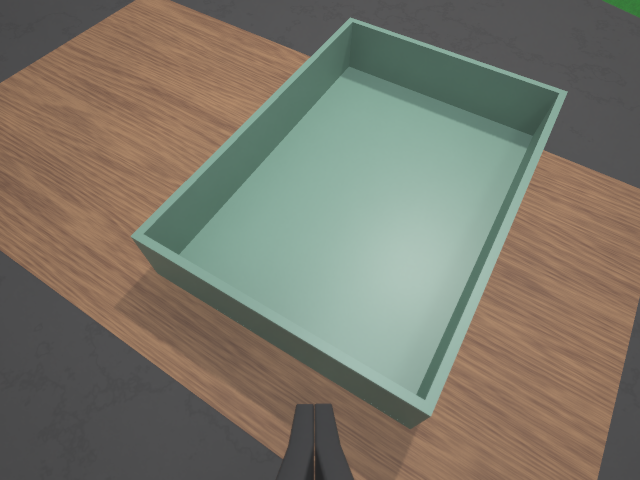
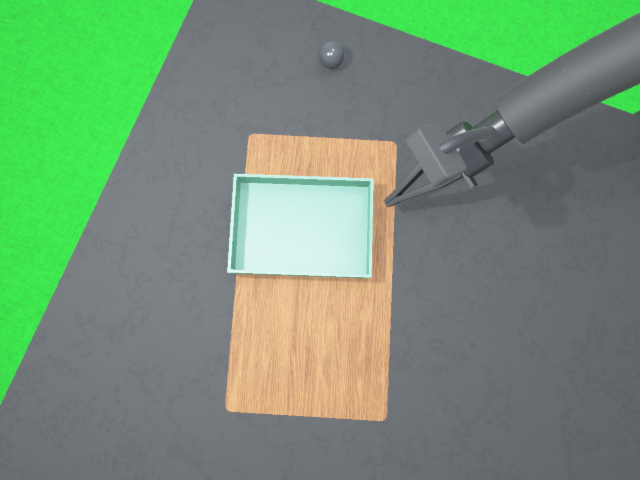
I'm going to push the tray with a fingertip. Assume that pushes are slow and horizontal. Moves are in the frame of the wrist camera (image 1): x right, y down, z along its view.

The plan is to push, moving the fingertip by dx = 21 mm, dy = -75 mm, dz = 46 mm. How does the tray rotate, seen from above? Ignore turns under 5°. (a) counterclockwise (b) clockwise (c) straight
c
